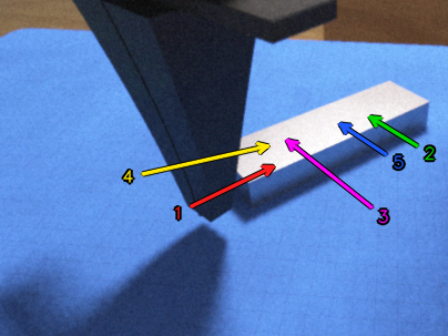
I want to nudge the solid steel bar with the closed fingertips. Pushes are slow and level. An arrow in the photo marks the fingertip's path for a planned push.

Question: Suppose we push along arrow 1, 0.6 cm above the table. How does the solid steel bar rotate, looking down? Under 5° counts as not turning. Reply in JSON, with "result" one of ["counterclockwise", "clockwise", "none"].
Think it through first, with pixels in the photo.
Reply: The push goes from [191, 206] to [272, 166].
In the photo, it goes mostly right.
The center of mass is at [331, 135].
The push's line passes through the center of mass.
Pushing right, through the center of mass, slides it with almost no turn.
Answer: {"result": "none"}
